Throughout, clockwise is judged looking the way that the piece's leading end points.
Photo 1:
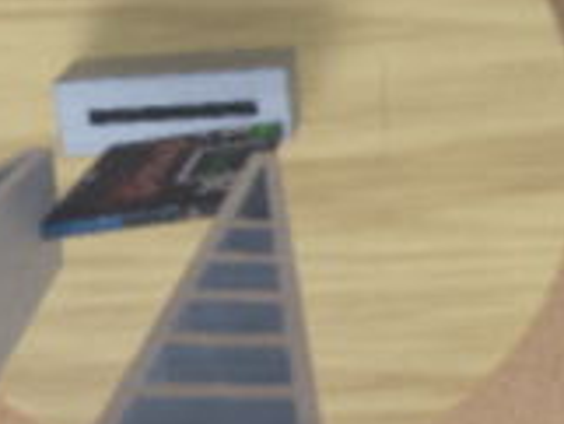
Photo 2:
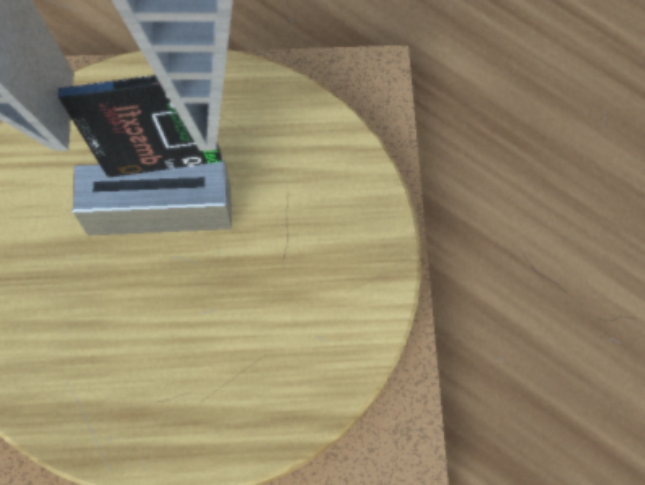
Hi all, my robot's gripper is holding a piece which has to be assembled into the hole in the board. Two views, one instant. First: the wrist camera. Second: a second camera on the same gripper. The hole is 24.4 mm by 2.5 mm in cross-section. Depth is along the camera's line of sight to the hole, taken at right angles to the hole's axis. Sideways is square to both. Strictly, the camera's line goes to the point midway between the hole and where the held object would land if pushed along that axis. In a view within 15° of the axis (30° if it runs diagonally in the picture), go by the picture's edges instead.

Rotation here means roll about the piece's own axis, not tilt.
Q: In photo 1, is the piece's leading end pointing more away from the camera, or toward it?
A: Away

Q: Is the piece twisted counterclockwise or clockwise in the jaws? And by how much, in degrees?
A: 9.3 deg counterclockwise

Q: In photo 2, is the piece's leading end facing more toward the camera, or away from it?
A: Away

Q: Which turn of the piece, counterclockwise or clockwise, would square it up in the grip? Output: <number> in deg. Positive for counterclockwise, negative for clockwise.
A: -9.3
